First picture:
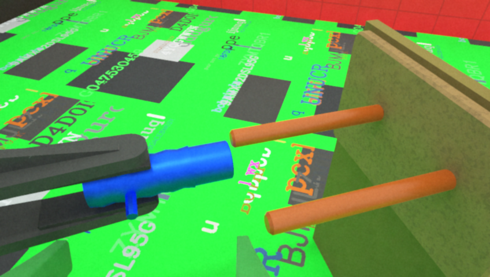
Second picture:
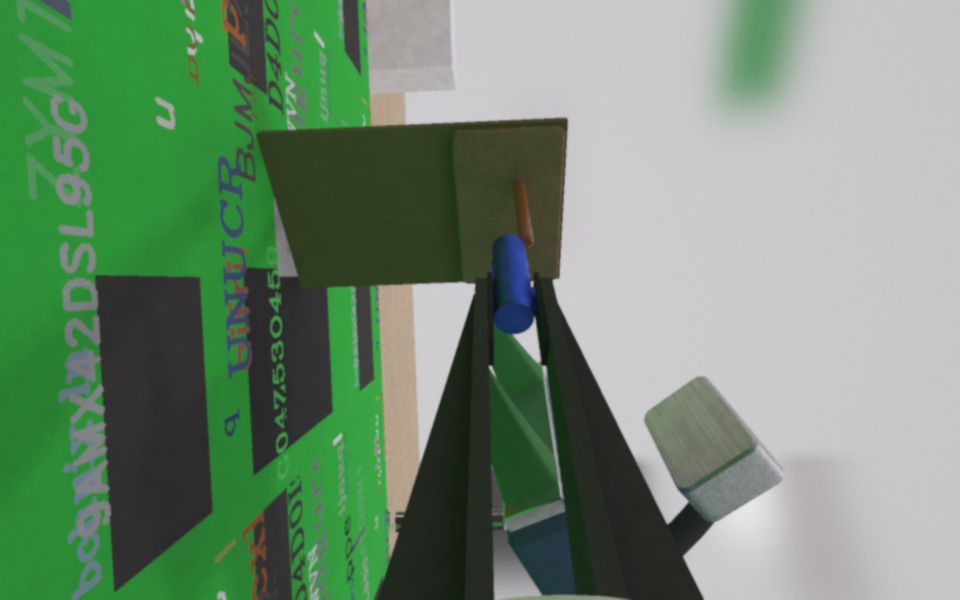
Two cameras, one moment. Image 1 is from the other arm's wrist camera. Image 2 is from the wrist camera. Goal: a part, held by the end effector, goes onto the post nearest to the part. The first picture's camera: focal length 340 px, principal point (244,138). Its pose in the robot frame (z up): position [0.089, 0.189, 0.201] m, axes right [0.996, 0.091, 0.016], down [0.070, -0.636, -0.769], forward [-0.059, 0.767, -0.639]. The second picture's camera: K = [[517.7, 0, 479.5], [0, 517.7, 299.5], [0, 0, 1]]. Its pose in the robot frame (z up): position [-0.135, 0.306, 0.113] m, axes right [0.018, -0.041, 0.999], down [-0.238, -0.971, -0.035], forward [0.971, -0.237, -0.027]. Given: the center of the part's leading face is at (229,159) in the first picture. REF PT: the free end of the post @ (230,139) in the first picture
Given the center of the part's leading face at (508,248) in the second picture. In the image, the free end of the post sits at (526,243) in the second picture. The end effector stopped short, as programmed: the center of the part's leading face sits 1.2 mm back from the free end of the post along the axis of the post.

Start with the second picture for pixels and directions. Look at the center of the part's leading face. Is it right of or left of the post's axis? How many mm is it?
Left, 7.7 mm
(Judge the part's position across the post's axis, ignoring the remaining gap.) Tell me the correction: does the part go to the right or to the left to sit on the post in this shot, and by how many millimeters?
To the right, 7.7 millimeters
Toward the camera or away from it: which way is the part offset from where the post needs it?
Away
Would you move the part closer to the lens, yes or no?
Yes
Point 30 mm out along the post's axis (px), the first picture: (140,155)
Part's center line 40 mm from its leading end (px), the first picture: (109,182)
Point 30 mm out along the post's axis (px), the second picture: (532,284)
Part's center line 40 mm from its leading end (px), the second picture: (513,307)
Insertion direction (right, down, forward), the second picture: [0.00, -0.59, 0.81]
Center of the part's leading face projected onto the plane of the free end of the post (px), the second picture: (507,247)
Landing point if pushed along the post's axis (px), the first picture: (232,158)
